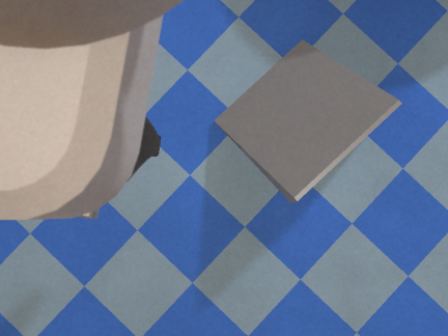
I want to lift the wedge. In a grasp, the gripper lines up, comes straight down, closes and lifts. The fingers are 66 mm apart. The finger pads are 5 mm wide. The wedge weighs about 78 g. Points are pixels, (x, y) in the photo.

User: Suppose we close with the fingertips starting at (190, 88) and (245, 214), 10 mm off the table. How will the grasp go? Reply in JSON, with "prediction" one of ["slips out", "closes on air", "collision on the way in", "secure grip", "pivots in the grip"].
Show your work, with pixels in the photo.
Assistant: Way in: clear.
Between the pads: nothing. They close 5 mm to the side of it.
Answer: {"prediction": "closes on air"}
